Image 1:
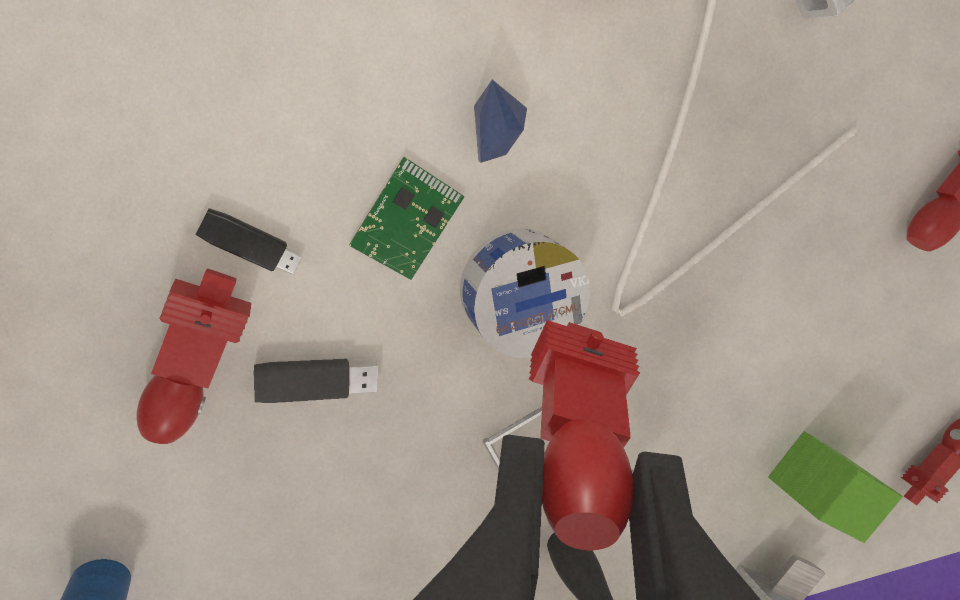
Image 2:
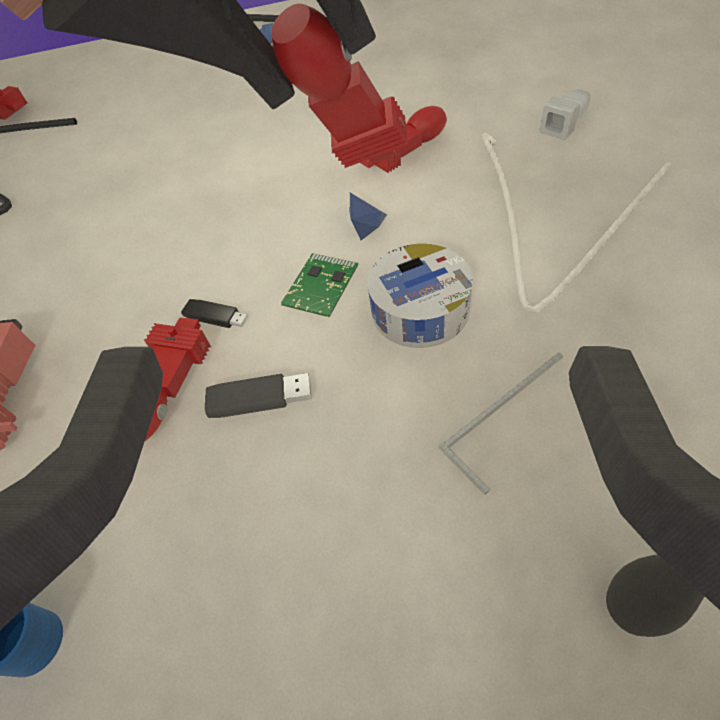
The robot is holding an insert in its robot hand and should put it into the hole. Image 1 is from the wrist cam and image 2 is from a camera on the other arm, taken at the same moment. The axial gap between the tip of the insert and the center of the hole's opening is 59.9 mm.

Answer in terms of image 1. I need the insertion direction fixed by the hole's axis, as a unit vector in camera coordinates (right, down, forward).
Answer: [-0.30, -0.35, 0.89]

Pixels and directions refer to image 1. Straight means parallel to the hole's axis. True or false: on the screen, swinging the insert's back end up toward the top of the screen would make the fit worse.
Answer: False

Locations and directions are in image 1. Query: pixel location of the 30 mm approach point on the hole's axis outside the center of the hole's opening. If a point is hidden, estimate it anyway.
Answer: (564, 304)

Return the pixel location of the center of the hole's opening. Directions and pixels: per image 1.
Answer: (531, 276)

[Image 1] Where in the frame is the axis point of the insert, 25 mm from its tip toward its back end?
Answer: (583, 390)

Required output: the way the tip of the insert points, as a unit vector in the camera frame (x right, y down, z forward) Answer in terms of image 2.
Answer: [0.44, 0.23, 0.87]

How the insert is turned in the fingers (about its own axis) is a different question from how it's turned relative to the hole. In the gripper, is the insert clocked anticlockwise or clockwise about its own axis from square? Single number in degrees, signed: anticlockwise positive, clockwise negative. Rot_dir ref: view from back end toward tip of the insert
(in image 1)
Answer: -14

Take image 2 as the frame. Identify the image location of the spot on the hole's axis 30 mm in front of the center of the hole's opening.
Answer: (408, 215)

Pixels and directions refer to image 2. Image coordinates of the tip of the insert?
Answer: (383, 155)

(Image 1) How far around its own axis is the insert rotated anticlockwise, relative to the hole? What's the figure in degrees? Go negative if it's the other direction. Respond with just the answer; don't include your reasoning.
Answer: -25

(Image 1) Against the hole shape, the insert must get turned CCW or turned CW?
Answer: CCW

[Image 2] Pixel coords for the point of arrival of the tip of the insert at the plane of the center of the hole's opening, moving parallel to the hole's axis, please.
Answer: (392, 264)

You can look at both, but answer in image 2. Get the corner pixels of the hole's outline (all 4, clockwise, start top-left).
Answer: (397, 265), (418, 257), (423, 264), (402, 272)

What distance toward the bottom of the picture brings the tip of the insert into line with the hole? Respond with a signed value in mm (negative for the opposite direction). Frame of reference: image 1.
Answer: +3

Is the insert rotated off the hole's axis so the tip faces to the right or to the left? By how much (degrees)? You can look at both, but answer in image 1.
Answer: 24 deg right

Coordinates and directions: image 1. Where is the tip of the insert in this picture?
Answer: (582, 332)

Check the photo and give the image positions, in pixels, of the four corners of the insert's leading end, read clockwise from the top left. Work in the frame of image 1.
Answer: (569, 322), (601, 332), (595, 342), (563, 332)

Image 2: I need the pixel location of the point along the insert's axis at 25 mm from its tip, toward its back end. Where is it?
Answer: (355, 115)

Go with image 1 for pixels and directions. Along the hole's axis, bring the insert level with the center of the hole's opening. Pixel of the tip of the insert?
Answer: (512, 270)

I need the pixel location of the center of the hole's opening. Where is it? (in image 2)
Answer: (410, 264)

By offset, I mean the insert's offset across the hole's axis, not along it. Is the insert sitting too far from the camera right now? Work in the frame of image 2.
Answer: Yes
